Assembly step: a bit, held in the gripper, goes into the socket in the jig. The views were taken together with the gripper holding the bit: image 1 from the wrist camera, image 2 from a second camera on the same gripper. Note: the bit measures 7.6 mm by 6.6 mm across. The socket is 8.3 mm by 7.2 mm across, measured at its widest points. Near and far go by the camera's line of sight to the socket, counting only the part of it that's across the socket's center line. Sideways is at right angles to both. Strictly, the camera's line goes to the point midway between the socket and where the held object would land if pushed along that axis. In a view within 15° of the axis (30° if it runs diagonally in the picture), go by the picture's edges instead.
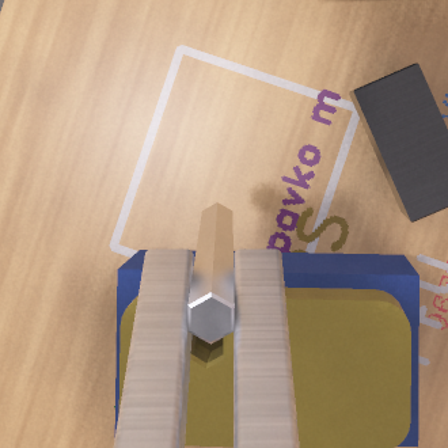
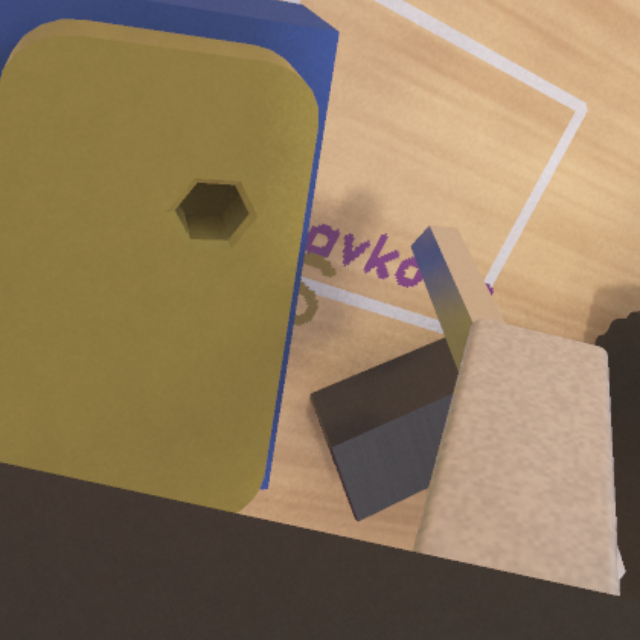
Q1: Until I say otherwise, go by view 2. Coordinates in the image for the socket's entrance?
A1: (213, 214)
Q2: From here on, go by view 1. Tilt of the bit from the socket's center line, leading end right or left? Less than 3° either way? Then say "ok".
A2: Left
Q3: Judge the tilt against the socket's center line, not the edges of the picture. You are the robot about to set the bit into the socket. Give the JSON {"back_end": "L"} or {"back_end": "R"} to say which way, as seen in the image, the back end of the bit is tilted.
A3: {"back_end": "R"}
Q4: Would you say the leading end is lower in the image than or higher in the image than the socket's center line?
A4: Higher
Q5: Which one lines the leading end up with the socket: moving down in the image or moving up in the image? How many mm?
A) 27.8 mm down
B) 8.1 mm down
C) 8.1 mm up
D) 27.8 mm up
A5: A
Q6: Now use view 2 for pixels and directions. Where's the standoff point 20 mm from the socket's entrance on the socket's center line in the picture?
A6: (234, 284)
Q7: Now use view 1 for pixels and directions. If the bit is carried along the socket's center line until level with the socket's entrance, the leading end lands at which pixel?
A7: (218, 217)
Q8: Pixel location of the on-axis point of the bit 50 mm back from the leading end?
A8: (212, 303)
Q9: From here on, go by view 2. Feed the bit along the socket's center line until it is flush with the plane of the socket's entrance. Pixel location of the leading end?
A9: (432, 240)
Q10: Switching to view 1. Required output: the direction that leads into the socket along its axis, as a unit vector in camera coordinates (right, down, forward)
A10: [0.04, 0.02, 1.00]
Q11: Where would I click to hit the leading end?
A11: (217, 219)
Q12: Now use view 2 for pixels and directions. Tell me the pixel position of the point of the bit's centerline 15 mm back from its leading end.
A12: (463, 304)
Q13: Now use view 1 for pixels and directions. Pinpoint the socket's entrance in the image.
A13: (206, 345)
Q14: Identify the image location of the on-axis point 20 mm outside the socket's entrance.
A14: (193, 378)
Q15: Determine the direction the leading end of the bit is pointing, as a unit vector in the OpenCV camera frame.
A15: [-0.05, -0.09, 1.00]
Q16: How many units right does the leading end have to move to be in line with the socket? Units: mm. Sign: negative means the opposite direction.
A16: -2.5
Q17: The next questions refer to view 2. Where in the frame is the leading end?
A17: (437, 246)
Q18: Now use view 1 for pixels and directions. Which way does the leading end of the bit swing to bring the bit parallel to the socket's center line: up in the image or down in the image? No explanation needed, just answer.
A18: Down
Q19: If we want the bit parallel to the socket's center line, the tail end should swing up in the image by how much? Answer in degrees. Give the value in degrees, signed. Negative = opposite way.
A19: 6
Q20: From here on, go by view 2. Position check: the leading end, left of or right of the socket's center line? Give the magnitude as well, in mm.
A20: Right, 21.2 mm
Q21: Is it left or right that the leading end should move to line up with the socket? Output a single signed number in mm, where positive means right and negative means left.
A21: -21.2
